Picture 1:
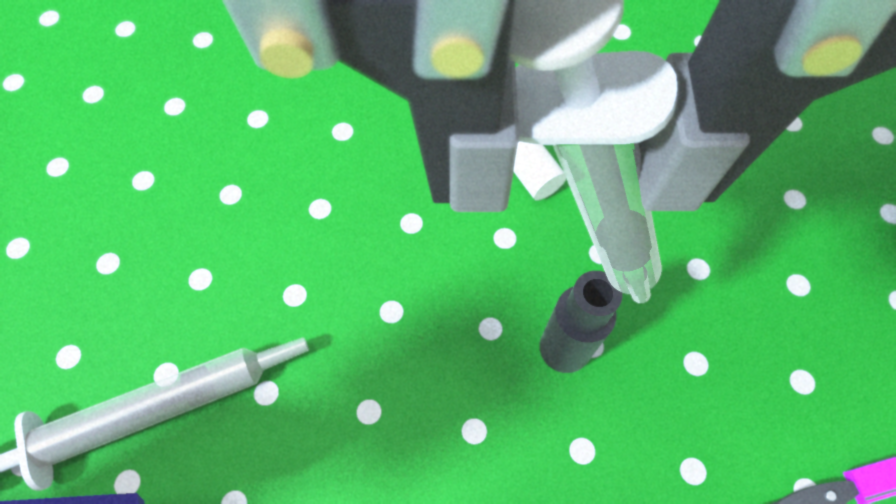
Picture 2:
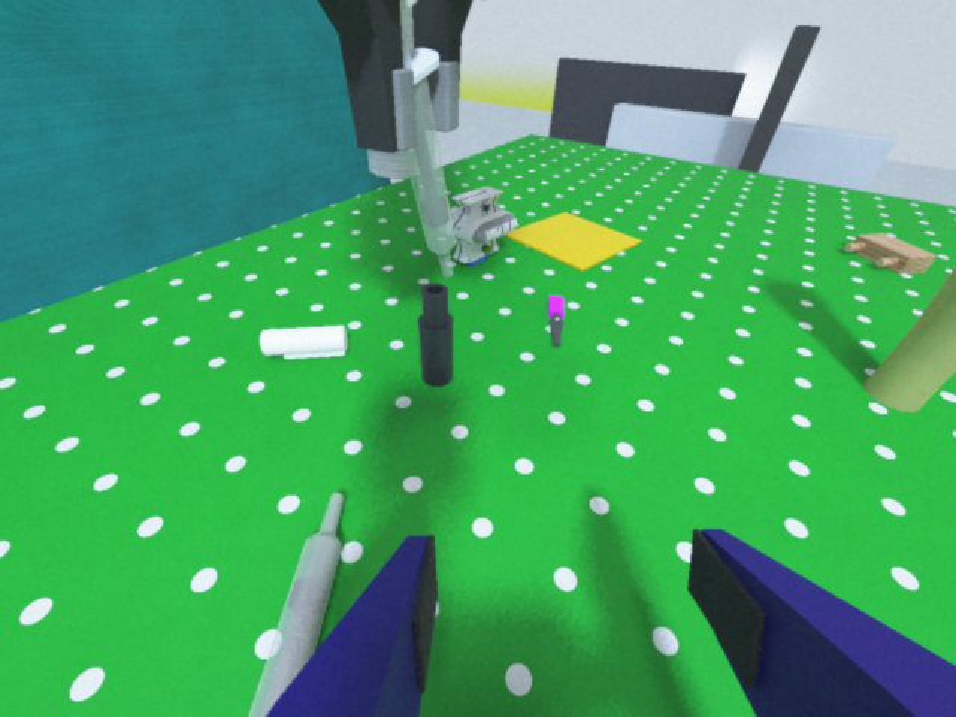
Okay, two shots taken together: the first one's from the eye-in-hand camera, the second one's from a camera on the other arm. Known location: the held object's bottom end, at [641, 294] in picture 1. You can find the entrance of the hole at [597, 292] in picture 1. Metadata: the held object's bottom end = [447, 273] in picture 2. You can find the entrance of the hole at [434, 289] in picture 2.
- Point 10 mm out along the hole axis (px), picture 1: [607, 276]
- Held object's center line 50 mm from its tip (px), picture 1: [611, 193]
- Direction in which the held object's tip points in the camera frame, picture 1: [0.35, 0.37, 0.86]
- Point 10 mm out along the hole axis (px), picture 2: [433, 267]
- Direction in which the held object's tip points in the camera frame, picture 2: [0.09, 0.53, 0.85]
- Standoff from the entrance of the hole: 4 mm
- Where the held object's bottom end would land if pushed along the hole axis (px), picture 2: [447, 281]
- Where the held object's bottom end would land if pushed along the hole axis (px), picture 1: [636, 300]
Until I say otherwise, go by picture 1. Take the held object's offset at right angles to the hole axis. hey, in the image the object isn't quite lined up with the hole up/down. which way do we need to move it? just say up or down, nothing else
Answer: up
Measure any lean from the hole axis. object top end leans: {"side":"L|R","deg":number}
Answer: {"side":"L","deg":20}
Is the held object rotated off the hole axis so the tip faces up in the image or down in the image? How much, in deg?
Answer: Up, 1°
